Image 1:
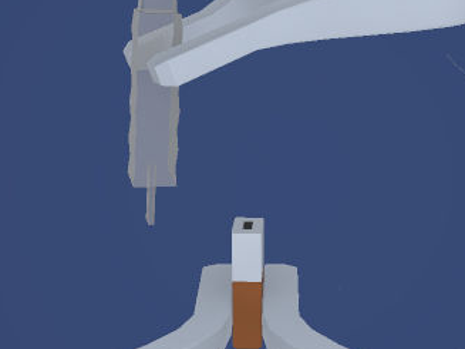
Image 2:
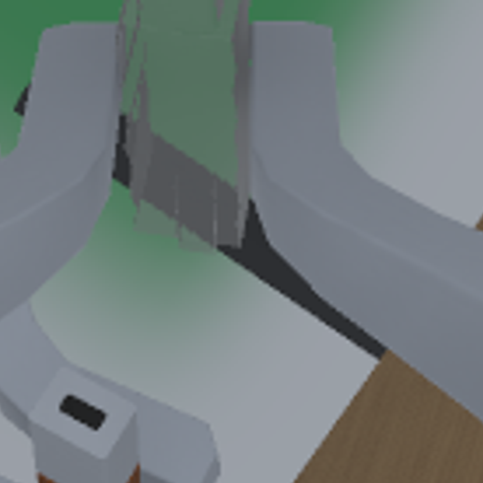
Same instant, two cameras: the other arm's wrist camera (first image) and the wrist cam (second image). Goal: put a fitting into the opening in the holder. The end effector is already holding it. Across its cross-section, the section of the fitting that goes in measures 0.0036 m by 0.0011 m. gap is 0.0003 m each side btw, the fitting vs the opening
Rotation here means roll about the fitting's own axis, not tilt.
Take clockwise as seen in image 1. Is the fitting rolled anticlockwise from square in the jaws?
No

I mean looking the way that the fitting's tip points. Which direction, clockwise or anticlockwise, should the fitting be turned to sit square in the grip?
Anticlockwise

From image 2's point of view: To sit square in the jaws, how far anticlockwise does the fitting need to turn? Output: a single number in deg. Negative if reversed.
9
